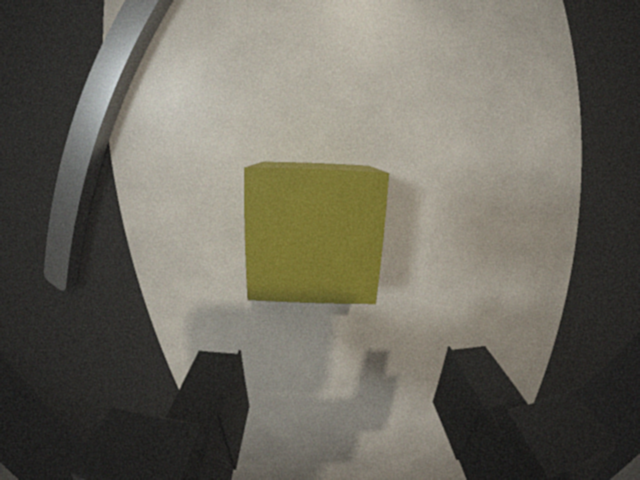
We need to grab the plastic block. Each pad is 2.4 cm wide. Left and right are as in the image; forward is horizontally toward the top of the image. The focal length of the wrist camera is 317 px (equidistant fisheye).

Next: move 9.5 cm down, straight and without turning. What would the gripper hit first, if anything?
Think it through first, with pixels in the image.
Path of the gripper's tip: (345, 382) to (330, 267)
Height above the table: 7.4 cm to -2.1 cm
After 3.4 cm, a finger hits the plastic block at (259, 300).
Answer: The plastic block

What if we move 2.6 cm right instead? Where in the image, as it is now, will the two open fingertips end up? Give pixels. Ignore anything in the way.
(329, 381) and (505, 365)

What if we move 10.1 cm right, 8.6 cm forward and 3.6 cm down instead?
(518, 110) and (608, 135)

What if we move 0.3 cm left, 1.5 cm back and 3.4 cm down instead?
(257, 352) and (401, 351)

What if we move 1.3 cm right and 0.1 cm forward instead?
(286, 379) and (474, 368)

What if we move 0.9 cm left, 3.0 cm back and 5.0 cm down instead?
(253, 356) and (378, 357)

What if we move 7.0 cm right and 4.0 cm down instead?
(428, 312) and (536, 303)

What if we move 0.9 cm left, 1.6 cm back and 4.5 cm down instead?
(247, 339) and (381, 340)

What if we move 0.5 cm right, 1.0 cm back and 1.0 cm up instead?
(261, 425) and (456, 415)
